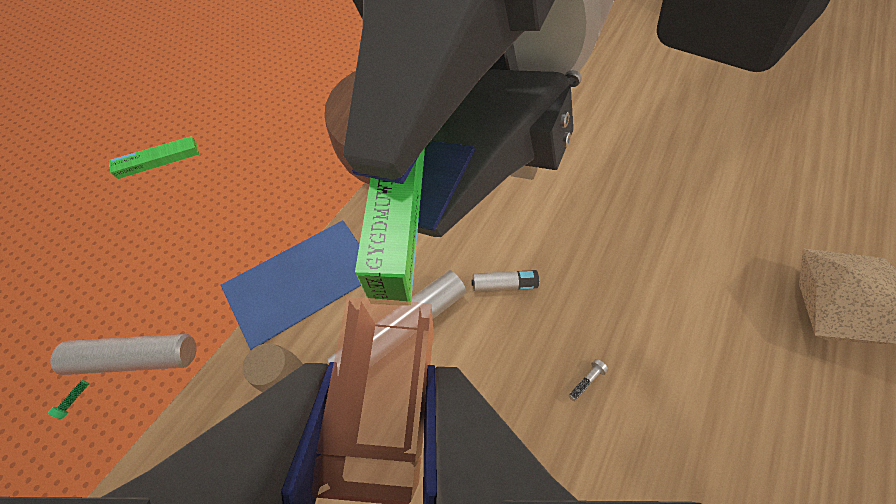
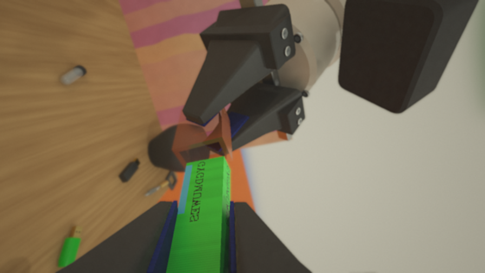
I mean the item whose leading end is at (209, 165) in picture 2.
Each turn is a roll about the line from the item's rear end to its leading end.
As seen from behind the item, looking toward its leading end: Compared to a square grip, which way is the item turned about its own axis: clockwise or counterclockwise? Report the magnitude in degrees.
19° counterclockwise
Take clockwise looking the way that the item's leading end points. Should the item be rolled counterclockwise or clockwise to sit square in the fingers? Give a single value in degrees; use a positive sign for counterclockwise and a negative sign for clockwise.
-19
